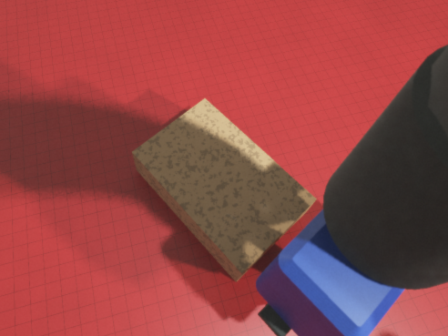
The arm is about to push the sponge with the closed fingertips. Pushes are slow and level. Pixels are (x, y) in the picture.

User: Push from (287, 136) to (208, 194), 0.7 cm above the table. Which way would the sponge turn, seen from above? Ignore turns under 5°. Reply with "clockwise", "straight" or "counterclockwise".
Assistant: straight
